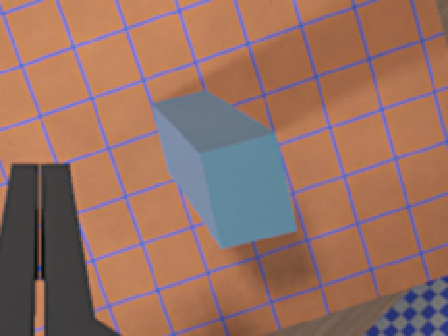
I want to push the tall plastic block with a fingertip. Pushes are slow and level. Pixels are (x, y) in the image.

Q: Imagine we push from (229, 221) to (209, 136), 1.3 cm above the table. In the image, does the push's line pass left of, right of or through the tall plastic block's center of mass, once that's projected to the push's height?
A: Right of it

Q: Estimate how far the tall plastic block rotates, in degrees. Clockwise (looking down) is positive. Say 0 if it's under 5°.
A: -19
